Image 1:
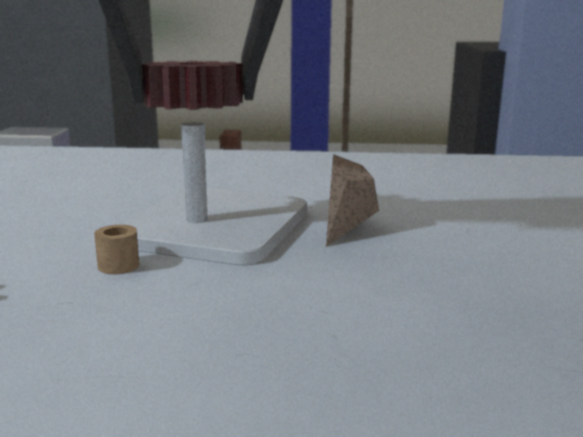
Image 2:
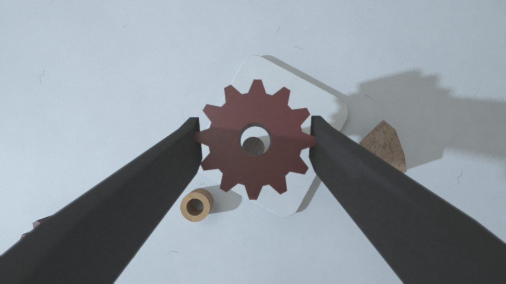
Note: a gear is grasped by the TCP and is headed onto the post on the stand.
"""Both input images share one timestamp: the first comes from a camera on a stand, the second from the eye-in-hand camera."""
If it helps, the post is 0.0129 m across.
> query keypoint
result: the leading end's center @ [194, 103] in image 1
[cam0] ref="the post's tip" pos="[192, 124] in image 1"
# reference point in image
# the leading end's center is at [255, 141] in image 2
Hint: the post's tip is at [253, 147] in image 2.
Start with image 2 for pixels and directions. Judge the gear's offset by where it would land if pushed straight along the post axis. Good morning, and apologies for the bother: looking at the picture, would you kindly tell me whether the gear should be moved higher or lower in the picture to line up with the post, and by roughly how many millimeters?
Lower, by 3.9 mm
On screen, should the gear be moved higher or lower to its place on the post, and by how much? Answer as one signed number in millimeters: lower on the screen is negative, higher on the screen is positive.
-3.9 mm
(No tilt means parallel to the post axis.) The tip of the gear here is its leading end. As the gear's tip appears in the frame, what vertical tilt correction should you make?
Tip tilted up
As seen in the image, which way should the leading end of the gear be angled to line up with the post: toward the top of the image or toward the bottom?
top
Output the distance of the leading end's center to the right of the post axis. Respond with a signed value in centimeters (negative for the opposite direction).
0.13
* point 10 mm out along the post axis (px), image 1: [192, 106]
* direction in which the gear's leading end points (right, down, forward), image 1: [0.00, 0.96, 0.28]
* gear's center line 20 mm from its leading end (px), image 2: [255, 139]
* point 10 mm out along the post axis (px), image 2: [252, 148]
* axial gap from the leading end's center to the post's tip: 1.10 cm
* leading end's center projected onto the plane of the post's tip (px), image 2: [255, 141]
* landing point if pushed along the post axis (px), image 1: [194, 122]
